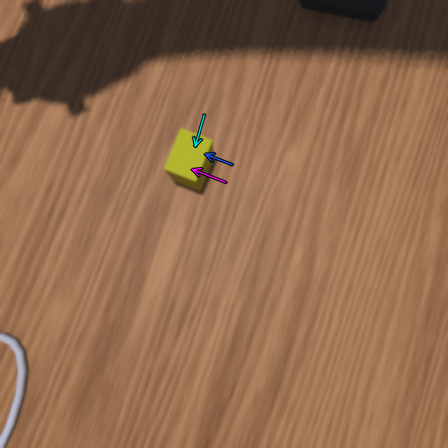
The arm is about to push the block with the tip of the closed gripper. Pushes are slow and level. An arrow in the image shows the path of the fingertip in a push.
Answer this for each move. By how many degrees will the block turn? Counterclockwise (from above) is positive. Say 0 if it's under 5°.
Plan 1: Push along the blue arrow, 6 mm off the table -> 44
